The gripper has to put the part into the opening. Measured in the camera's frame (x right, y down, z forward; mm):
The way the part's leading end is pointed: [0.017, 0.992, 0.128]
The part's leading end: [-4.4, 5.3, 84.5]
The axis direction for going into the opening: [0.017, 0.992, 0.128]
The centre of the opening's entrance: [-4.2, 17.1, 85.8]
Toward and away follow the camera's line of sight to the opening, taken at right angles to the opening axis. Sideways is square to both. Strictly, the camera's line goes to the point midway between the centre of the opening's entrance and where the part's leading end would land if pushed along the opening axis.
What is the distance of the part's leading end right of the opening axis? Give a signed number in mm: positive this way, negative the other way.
0
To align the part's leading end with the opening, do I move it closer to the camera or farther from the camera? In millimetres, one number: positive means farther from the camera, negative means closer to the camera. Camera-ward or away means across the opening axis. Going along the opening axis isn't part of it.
0
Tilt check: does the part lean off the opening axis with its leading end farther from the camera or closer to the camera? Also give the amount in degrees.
0.0°
